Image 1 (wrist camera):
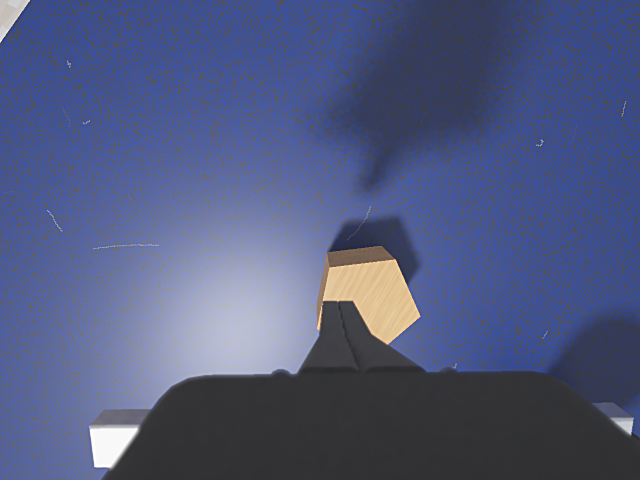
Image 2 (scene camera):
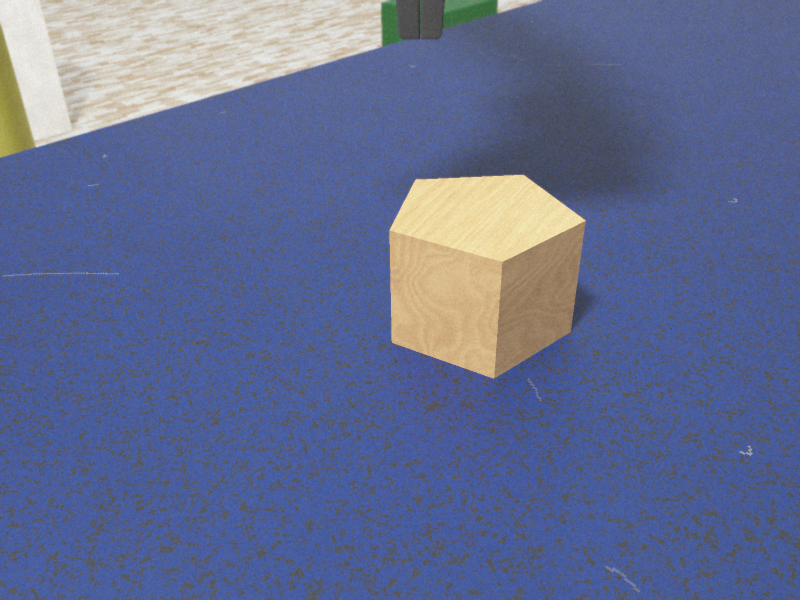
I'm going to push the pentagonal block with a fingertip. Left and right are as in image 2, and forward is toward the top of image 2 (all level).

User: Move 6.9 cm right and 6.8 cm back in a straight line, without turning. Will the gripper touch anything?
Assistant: No
